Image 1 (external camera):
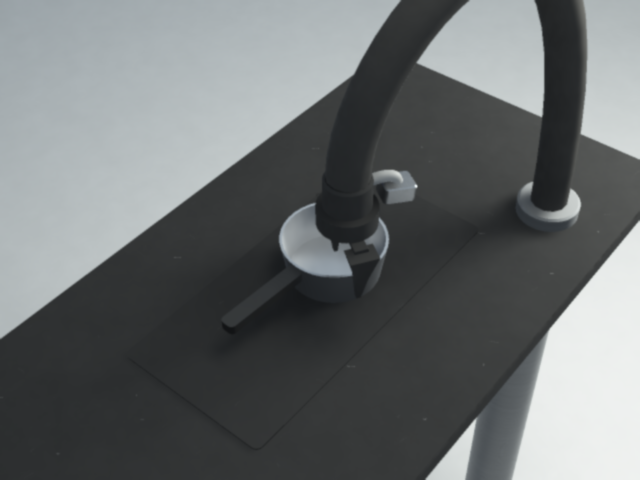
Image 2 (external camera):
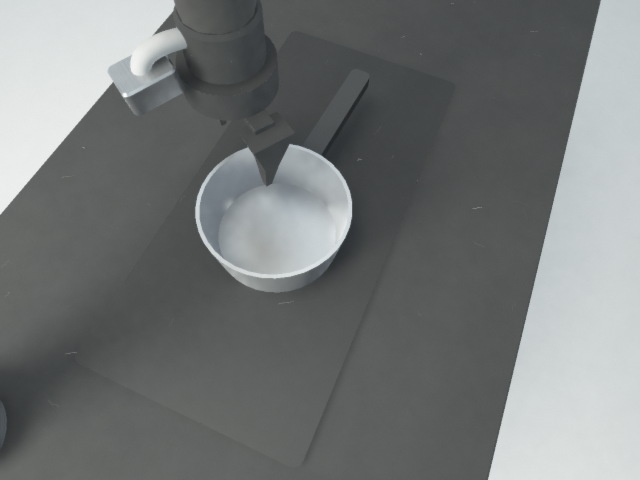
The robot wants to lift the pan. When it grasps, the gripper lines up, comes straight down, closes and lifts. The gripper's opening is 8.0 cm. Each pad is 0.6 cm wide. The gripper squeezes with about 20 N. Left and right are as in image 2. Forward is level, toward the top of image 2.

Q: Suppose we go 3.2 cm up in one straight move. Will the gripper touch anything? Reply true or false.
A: false

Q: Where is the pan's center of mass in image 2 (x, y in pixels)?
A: [280, 218]
